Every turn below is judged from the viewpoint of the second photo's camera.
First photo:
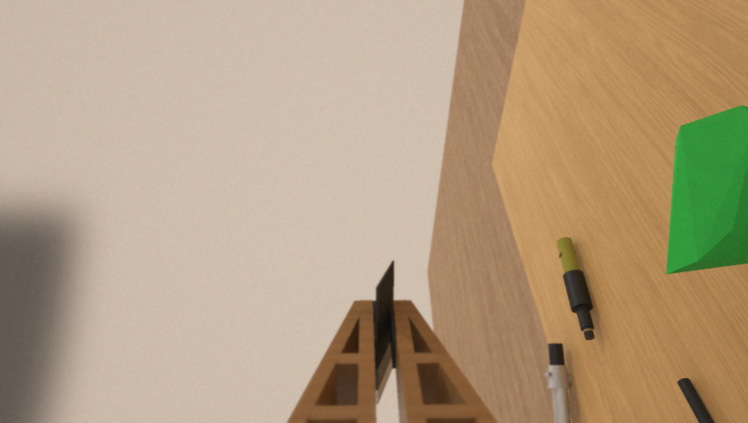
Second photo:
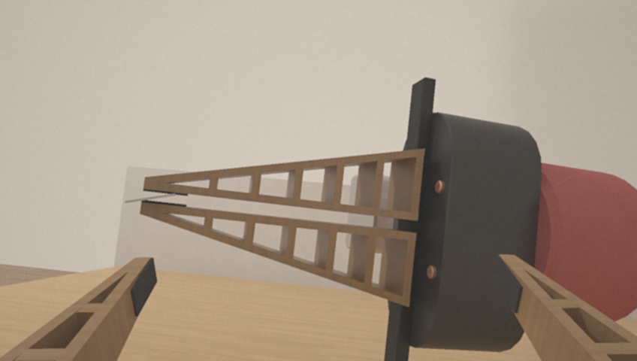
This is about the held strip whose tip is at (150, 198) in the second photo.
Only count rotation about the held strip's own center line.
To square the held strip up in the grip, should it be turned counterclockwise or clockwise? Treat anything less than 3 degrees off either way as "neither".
Clockwise
